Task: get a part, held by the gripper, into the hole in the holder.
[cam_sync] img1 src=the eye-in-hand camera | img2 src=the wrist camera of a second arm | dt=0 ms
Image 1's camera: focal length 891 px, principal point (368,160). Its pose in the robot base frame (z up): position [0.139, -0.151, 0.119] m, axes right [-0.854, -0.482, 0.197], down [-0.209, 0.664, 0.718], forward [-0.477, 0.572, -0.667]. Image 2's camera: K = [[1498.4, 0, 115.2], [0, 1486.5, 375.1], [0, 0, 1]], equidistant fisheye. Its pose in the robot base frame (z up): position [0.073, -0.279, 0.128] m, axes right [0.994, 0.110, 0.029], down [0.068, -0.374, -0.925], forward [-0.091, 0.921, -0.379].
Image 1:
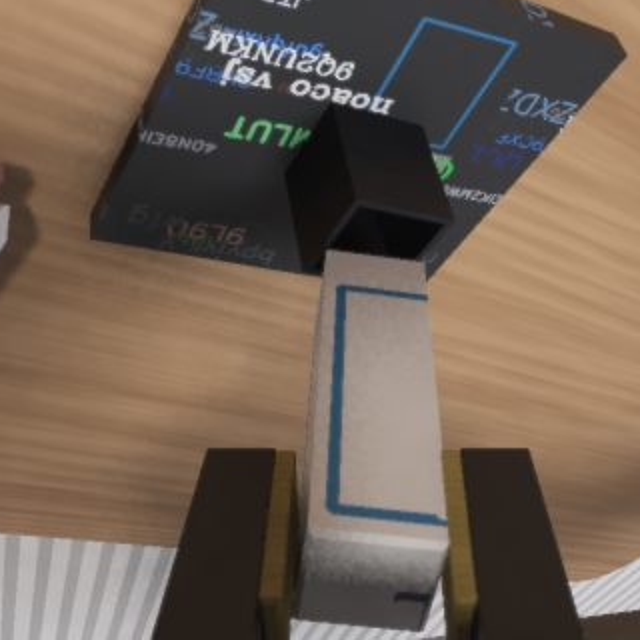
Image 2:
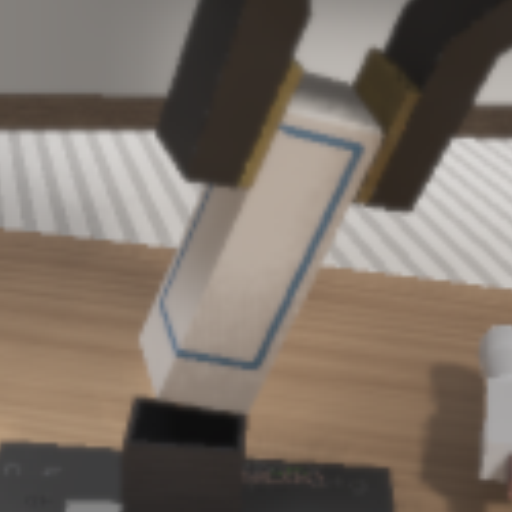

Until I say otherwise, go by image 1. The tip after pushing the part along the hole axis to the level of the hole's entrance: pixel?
(362,267)
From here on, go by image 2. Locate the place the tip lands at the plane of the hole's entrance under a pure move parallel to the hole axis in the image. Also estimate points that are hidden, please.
(189,409)
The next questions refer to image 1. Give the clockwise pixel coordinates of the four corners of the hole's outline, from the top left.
(359,205), (445,224), (395,283), (312,268)
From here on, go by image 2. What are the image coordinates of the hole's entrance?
(187,423)
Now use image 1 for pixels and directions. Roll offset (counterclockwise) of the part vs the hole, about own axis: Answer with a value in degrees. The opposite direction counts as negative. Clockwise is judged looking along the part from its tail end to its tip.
19
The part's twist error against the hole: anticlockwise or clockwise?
The twist error is anticlockwise.
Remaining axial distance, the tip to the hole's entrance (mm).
5.4 mm
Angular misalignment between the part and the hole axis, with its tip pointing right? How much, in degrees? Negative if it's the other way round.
8
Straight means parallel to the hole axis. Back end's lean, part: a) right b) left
b
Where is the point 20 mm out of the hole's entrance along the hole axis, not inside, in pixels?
(405,348)
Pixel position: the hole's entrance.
(378,246)
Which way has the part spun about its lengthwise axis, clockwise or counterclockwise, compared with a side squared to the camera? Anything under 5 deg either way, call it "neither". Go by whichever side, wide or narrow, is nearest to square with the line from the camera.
Clockwise
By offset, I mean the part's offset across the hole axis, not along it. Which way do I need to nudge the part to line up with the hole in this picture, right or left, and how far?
Right, 3.6 mm
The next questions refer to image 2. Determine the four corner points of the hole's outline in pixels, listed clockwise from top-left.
(140,399), (241,406), (237,448), (130,440)
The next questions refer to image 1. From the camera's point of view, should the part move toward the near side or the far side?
Toward the near side.
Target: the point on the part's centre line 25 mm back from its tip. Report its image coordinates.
(368,399)
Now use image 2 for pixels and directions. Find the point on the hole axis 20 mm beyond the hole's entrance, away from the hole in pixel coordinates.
(193,307)
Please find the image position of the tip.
(191,379)
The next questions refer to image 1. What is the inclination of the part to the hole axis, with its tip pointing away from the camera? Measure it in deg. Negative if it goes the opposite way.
20
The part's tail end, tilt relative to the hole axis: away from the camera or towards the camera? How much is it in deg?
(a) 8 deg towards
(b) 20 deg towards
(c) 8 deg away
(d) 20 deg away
b
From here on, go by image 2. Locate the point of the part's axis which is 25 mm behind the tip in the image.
(247,256)
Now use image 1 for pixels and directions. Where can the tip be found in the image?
(368,292)
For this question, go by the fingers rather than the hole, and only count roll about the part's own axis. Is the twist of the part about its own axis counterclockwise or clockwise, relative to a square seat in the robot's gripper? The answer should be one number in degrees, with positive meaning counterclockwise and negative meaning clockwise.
-9
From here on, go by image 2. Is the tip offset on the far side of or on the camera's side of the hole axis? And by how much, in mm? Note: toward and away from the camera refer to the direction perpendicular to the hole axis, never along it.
5.8 mm to the far side
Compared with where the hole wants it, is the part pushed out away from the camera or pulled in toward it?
Pushed out
